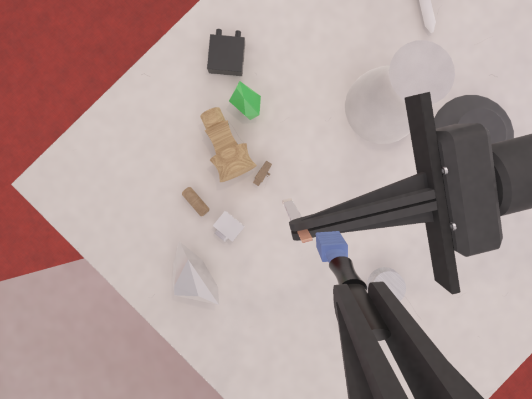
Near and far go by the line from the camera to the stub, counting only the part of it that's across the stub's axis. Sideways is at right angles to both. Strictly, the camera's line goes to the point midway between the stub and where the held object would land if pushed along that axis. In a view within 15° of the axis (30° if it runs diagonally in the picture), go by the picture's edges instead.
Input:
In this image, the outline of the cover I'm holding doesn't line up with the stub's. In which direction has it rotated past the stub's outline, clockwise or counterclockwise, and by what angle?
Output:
Clockwise, 10°.
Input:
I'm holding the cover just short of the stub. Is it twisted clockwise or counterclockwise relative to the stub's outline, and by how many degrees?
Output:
Clockwise, 10 degrees.
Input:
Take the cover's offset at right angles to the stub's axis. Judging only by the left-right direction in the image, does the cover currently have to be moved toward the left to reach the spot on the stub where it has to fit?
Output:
Yes
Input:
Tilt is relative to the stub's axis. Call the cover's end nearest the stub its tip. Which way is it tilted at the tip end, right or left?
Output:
right
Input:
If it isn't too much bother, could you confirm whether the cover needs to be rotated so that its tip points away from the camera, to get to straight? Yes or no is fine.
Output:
Yes
